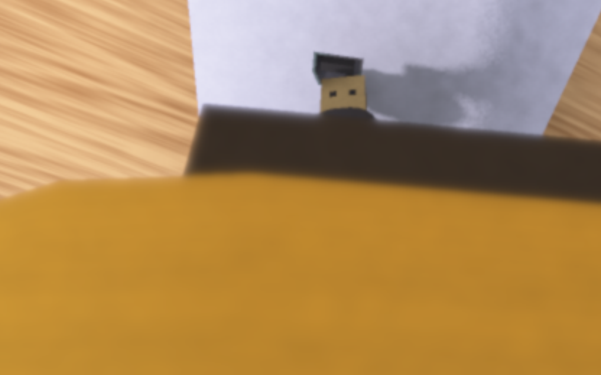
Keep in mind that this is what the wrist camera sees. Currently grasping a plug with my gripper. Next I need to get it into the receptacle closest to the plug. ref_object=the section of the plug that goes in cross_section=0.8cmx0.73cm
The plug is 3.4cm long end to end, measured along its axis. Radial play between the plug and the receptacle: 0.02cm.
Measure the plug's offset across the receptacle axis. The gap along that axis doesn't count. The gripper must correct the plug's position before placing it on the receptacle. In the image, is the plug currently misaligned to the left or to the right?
To the right
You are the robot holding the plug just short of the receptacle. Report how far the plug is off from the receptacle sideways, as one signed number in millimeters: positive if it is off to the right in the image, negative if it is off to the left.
+2 mm
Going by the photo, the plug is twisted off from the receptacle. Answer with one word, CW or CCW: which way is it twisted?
CCW
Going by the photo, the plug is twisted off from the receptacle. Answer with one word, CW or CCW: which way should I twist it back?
CW
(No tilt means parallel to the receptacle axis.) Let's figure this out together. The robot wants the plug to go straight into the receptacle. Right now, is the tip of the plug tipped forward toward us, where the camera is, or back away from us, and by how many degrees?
Back away from us, 14 degrees.
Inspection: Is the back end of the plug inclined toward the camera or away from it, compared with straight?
The back end is inclined 14° toward the camera.
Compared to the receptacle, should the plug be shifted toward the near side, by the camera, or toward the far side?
Toward the near side, 1 mm.
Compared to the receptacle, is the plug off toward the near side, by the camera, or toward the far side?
Toward the far side, 1 mm.
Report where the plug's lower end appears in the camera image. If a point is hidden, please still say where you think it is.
(345, 92)
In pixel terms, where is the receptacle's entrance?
(336, 71)
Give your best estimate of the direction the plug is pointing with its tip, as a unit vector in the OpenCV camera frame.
[0.00, -0.64, 0.77]
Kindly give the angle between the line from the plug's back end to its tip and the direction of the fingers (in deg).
0
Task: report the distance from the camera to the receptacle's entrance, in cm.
14.4 cm
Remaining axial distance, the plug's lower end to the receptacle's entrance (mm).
4 mm
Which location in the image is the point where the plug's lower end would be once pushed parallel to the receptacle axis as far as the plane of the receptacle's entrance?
(347, 77)
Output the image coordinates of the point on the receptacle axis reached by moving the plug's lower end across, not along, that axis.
(334, 87)
